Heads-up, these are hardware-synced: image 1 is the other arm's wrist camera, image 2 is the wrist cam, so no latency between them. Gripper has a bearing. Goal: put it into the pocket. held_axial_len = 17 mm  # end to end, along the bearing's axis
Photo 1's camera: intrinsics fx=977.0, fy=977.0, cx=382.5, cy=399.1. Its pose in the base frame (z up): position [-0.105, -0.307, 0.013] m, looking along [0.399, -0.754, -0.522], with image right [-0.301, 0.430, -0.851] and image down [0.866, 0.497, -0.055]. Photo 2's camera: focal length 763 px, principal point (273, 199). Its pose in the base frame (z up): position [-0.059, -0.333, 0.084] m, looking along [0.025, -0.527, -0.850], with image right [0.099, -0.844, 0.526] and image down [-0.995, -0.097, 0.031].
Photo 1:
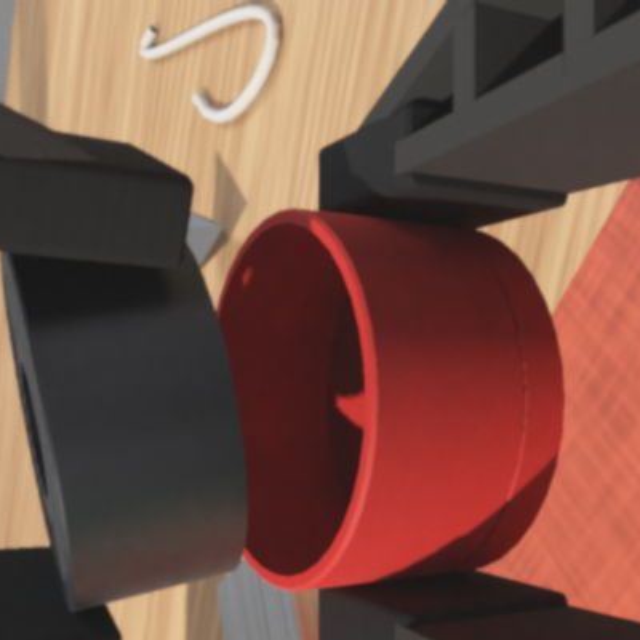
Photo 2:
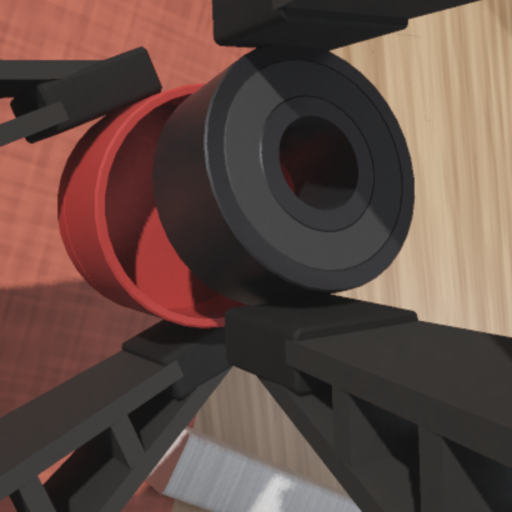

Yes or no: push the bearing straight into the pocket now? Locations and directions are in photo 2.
No. Swing the bearing's rear end 13 degrees toward the bottom of the picture and 4 degrees to the near side, pivoting on its leading end. Shift the bearing 2.1 mm toward the bottom of the picture and 4.5 mm to the near side. Then slide it straight in.
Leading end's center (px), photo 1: (193, 402)
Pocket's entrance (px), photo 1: (275, 399)
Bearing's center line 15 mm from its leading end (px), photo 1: (54, 426)
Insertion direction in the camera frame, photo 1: [0.85, 0.00, 0.53]
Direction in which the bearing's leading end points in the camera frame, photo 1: [0.91, -0.17, 0.38]
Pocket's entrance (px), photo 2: (215, 205)
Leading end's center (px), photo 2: (259, 190)
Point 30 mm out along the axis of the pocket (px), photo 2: (309, 202)
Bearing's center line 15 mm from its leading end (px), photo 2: (312, 166)
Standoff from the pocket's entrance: 7.7 mm
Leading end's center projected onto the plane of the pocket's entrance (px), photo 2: (237, 192)
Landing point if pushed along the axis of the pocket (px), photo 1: (257, 402)
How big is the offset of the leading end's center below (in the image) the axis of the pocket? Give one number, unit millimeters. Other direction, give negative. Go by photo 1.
0.3
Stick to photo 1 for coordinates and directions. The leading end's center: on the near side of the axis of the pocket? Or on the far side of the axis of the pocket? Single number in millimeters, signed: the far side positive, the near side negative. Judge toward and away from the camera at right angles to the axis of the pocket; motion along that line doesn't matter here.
5.0
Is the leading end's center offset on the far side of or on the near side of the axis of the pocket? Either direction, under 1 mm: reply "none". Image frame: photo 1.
Far side
